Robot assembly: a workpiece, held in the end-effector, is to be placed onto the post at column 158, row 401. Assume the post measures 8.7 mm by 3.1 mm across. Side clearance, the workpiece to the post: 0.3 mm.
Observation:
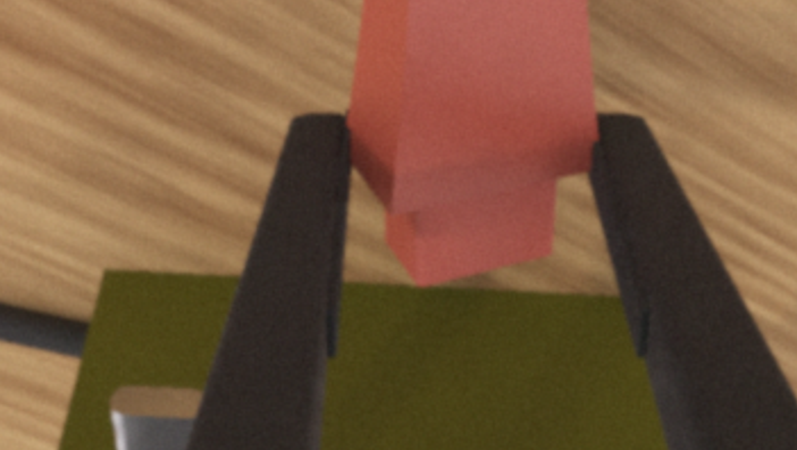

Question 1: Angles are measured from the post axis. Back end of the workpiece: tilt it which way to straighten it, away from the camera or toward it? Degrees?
Toward the camera, 16°
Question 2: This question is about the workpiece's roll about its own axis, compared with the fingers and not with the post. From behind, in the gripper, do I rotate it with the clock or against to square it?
with
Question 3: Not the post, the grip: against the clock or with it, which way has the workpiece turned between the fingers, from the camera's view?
against
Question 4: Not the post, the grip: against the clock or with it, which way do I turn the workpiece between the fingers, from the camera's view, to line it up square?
with
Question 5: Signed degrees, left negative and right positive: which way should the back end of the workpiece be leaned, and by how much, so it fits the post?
+4°
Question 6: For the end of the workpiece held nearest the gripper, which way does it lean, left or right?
left
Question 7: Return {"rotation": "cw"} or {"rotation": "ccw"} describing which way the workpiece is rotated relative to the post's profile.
{"rotation": "ccw"}
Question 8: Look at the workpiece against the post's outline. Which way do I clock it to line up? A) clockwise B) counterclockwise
A
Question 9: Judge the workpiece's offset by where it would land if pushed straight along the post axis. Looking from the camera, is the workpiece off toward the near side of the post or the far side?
Far side
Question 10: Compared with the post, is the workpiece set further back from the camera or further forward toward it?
Further back
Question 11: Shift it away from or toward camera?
Toward
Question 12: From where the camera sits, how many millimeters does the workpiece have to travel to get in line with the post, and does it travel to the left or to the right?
29.3 mm, to the left
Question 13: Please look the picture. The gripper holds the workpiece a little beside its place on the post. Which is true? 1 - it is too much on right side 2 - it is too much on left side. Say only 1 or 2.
1
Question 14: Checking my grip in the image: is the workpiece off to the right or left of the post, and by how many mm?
Right, 29.3 mm
